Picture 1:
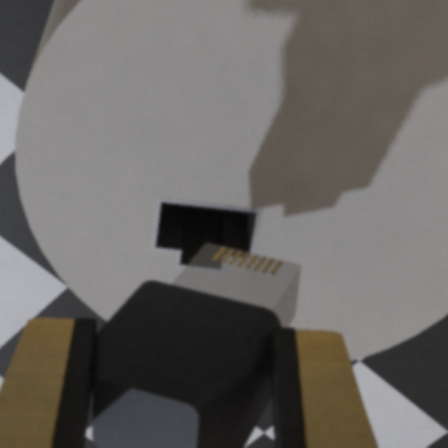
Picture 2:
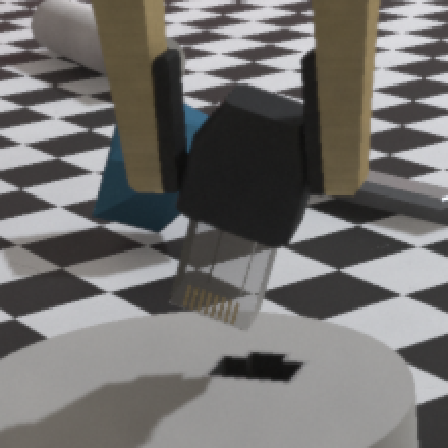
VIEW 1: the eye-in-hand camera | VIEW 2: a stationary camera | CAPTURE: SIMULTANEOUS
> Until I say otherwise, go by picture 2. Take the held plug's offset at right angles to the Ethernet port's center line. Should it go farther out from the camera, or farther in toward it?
Farther in toward the camera, 2.1 mm.

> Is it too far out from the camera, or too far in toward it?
Too far out from the camera, 2.1 mm.

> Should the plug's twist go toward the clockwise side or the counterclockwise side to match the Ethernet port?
clockwise

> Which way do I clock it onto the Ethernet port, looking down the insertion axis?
Clockwise

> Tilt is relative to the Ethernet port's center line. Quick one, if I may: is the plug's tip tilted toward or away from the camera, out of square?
Away

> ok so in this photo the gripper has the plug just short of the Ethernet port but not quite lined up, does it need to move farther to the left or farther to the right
farther to the right

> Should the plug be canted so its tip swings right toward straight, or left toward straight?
Right
